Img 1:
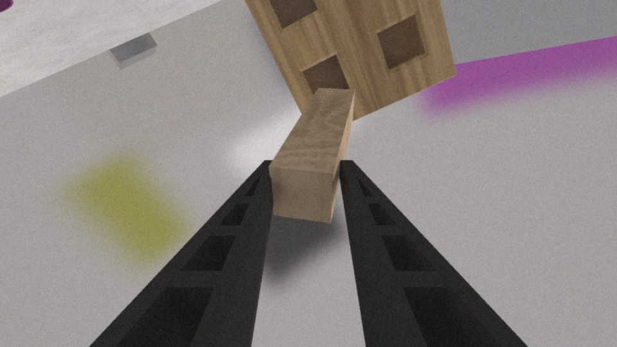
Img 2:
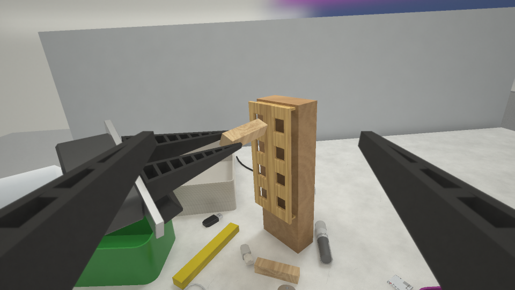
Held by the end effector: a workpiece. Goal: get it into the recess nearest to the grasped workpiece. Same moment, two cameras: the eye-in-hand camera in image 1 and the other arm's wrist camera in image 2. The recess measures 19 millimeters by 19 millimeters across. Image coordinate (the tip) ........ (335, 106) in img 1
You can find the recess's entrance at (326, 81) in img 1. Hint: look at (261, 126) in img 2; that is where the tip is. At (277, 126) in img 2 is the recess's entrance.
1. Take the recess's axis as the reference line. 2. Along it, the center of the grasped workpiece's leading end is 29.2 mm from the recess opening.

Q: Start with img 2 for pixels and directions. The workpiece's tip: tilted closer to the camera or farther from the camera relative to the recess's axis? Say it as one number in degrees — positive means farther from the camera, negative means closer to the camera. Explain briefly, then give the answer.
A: If it were straight, the workpiece would be seen about 52° from end-on
It's seen about 40° from end-on
Its back end leans 52 - 40 = 12° closer to the camera, so its tip points farther from the camera
So: 12
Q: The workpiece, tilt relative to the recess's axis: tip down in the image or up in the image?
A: Up
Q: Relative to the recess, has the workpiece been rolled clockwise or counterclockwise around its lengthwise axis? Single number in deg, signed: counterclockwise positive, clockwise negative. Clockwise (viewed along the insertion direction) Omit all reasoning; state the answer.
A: -26
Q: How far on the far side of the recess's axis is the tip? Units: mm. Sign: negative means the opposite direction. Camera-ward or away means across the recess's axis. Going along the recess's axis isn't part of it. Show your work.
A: Tip at (261, 126), recess at (277, 126)
Gap along the axis ≈ 29.2 mm
Pushed straight in, it lands at (277, 121)
Its miss has a component of 1.3 px closer to the camera
Scale that way ≈ 0.51 px/mm
Offset = 1.3 / 0.51 = 2.5 mm
So: -2.5
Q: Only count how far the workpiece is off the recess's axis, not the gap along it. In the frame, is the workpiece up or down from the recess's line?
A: It's up from the line in the frame.
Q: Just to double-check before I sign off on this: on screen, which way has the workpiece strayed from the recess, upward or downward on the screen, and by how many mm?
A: Upward, 5.6 mm
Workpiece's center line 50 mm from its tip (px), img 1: (312, 165)
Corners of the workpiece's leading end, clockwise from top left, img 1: (318, 87), (355, 89), (352, 124), (318, 121)
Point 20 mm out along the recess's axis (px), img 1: (329, 88)
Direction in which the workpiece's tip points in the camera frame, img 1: [0.21, -0.54, 0.82]
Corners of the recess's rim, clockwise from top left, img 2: (272, 118), (282, 120), (283, 134), (273, 131)
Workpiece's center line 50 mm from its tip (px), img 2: (234, 138)
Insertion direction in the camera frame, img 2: [0.76, -0.26, 0.59]
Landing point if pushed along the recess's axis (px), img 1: (330, 92)
